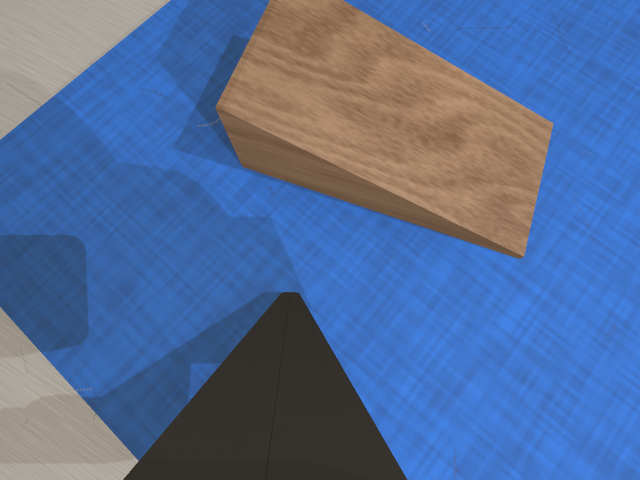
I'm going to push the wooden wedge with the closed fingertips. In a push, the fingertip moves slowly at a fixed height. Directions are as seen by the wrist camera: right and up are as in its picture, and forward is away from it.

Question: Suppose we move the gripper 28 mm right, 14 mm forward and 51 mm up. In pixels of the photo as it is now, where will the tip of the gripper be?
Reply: [377, 138]

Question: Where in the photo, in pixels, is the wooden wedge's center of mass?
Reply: [363, 116]

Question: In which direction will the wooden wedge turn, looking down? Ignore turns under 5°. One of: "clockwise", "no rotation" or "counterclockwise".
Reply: counterclockwise
